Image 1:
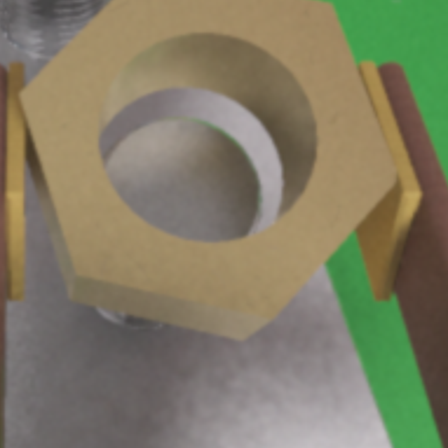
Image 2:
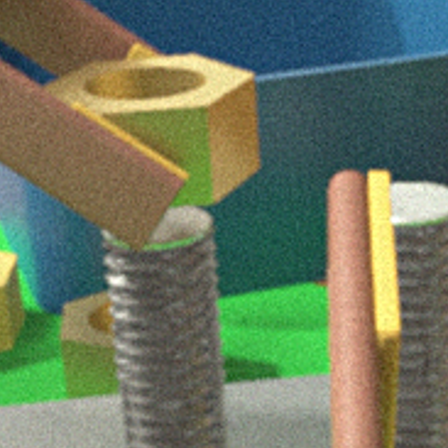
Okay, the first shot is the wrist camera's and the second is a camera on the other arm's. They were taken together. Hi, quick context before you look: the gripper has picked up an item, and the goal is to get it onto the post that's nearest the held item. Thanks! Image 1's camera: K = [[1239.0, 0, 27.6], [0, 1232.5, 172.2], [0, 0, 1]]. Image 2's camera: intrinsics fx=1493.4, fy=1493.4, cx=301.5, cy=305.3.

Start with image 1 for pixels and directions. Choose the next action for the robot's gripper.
It's lined up and straight, so push it straight on.
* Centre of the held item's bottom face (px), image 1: (185, 178)
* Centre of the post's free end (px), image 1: (179, 194)
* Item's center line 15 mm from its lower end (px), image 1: (204, 140)
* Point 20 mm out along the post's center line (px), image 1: (203, 148)
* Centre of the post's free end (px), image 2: (157, 222)
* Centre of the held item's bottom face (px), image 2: (153, 178)
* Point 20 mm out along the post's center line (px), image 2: (147, 112)
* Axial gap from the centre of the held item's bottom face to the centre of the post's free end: 8 mm
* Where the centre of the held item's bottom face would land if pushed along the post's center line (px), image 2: (157, 221)
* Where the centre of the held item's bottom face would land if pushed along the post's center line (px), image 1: (177, 195)
